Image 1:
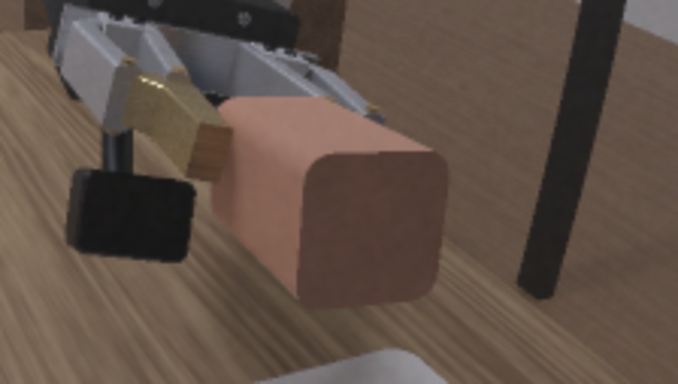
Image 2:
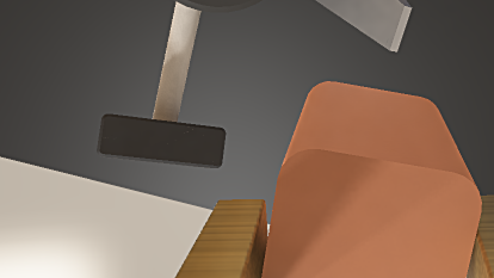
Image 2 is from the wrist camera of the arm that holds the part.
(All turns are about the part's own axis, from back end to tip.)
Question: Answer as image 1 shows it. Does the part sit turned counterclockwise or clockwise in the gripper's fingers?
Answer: counterclockwise
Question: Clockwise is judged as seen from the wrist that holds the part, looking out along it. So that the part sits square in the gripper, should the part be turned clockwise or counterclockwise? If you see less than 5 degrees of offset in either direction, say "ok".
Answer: counterclockwise
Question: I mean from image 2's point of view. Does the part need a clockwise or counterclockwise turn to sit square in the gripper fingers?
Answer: counterclockwise
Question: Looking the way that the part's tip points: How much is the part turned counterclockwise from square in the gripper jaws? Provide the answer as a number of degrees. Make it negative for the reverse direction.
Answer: -11
